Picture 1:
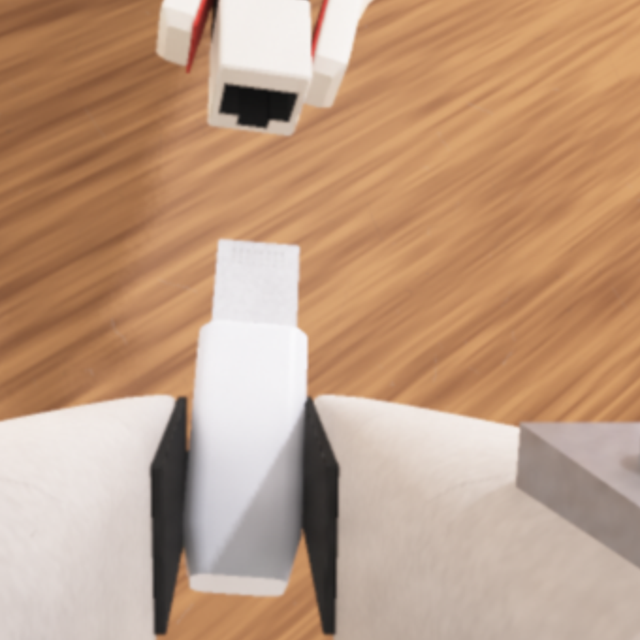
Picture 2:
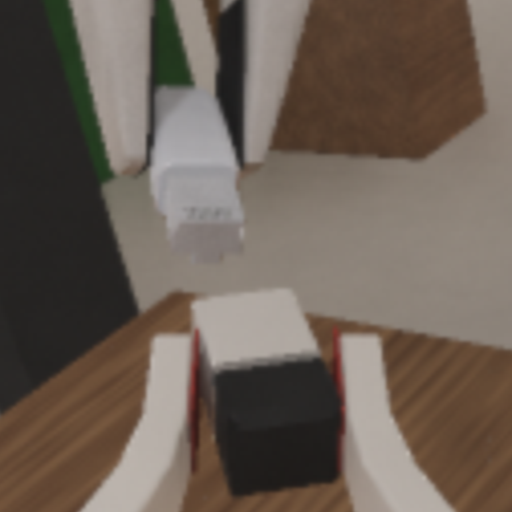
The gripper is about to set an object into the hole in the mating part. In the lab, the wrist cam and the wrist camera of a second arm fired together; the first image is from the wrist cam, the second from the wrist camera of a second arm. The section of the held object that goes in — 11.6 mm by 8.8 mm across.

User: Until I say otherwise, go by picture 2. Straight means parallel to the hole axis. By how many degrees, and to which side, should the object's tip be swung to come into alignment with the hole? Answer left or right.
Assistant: 4 degrees, right
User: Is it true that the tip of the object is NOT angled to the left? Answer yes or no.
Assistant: no
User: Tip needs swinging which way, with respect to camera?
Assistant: Toward the camera.
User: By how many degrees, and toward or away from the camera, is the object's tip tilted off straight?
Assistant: 2 degrees, away from the camera.
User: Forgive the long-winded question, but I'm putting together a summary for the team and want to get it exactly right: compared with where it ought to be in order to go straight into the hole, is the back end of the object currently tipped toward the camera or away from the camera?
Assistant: Toward
